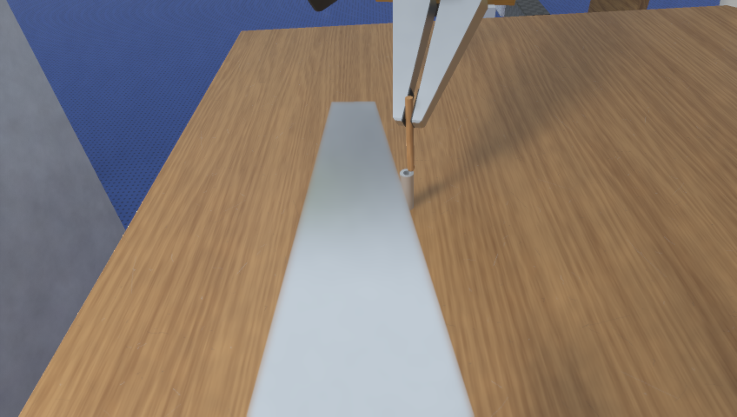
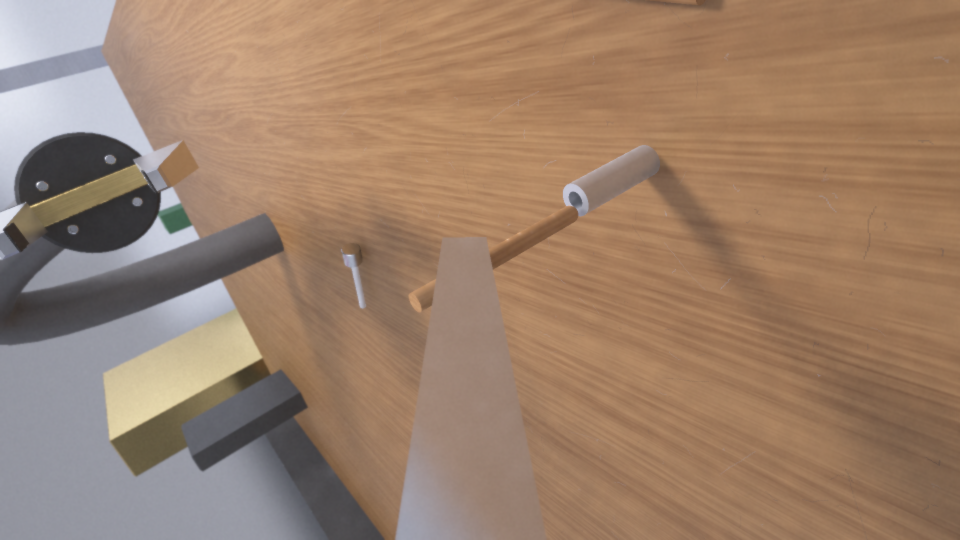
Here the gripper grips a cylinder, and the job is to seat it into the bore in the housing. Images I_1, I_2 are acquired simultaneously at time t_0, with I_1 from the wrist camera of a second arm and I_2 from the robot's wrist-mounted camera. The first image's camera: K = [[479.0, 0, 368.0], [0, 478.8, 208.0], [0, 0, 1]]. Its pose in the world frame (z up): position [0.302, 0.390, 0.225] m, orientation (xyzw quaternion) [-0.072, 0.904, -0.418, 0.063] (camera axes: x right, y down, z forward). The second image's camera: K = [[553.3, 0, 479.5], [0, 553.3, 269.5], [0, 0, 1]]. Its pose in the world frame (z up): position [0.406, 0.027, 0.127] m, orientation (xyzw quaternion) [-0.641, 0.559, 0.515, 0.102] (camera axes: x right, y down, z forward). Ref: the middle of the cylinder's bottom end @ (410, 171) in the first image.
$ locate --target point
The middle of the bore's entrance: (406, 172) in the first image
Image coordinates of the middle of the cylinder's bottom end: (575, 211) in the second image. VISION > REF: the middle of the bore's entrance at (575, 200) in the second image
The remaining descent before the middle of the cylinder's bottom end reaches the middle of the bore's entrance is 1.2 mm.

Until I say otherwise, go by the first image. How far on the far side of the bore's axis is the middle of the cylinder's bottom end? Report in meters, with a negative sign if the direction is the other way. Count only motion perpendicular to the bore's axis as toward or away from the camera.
+0.0005
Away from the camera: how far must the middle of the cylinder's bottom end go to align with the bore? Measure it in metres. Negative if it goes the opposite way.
-0.0005
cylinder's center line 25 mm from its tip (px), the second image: (508, 249)
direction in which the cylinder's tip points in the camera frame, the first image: [0.08, 0.79, 0.61]
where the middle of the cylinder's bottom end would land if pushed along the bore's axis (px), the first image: (410, 172)
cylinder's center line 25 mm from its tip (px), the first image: (410, 138)
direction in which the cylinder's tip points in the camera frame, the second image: [0.75, -0.43, 0.49]
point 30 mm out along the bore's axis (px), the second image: (491, 247)
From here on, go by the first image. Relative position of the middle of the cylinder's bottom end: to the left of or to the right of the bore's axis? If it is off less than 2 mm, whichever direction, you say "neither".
right
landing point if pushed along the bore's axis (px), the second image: (578, 209)
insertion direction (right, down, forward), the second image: [0.77, -0.45, 0.45]
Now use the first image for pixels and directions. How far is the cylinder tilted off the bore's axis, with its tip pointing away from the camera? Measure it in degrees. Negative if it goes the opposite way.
-3
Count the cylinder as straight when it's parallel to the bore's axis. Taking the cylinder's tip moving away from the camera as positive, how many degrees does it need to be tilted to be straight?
3°
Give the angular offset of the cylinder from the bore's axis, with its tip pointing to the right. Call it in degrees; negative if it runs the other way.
+1
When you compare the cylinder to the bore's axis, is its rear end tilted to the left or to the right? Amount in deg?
1 degree left
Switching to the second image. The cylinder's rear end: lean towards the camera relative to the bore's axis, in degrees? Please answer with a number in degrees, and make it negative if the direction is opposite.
+3
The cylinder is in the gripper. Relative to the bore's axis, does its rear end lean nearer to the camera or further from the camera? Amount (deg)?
3 degrees nearer
